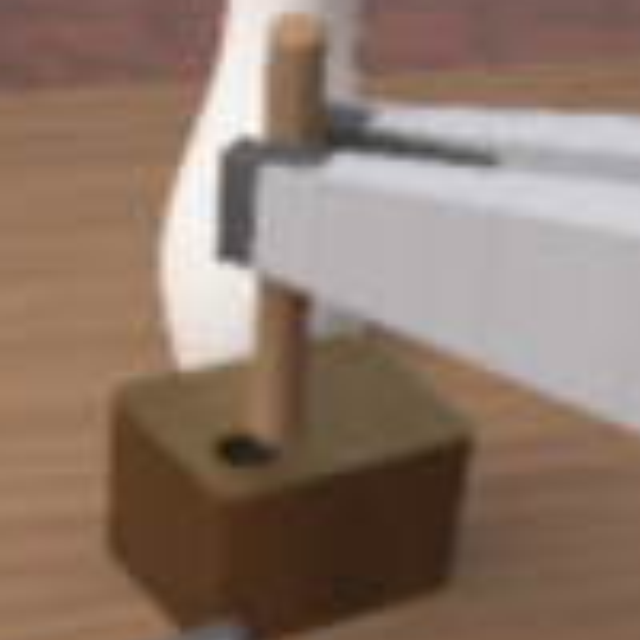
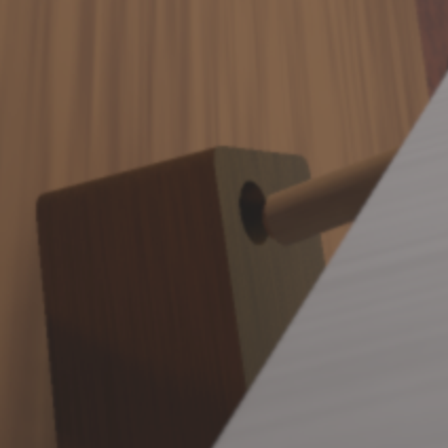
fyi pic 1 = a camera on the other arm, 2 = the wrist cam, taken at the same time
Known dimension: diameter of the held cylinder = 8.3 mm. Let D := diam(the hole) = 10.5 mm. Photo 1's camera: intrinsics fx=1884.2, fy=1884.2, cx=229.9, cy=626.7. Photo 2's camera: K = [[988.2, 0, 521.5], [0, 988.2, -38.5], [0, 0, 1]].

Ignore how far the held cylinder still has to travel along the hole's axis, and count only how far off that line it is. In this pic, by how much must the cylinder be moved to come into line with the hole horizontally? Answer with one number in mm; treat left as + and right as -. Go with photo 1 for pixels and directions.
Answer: +4.7 mm
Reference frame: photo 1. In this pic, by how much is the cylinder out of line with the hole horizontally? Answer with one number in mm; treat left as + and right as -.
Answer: -4.7 mm
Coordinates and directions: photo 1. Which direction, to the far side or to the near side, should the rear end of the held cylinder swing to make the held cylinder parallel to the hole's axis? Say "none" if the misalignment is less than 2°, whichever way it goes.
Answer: Far side
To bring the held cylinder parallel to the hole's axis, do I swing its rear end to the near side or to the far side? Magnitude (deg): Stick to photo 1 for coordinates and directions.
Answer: Far side, 6.3°
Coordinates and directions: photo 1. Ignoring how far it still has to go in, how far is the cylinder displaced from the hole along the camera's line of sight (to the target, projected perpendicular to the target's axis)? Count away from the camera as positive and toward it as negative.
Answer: -2.1 mm
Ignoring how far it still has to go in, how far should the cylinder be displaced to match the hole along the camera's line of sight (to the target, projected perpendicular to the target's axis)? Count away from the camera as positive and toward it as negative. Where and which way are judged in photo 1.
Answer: +2.1 mm
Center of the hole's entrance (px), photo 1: [244, 450]
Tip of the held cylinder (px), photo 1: [276, 434]
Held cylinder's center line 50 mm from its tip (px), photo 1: [292, 134]
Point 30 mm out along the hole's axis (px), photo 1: [259, 273]
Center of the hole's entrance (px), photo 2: [254, 212]
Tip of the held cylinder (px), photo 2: [272, 222]
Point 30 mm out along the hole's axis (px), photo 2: [430, 167]
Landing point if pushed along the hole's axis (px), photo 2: [244, 229]
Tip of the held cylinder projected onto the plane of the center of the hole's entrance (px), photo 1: [274, 460]
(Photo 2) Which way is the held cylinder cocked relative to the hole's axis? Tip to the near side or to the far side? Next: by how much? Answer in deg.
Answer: Far side, 3.4°
